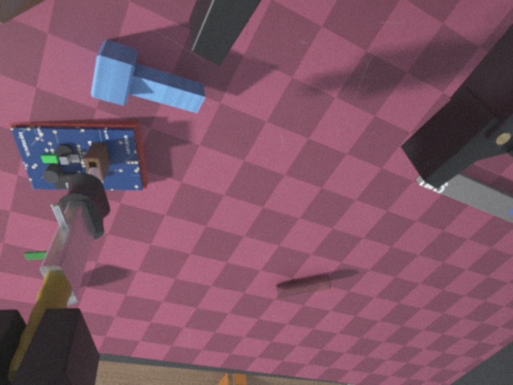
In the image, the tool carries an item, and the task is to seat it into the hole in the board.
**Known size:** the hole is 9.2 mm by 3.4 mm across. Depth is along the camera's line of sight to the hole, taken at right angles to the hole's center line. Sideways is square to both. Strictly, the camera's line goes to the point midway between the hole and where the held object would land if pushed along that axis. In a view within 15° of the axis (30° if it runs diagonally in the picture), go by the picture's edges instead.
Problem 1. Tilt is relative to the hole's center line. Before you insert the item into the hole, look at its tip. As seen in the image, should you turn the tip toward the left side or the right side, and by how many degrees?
The right side, 2 degrees
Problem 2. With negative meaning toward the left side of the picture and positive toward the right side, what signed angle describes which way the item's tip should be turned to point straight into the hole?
+2°
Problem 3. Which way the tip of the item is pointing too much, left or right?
It points too much to the left.
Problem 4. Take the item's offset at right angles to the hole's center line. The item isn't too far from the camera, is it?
No, it isn't.
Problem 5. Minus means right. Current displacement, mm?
-2 mm
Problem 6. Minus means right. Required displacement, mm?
2 mm
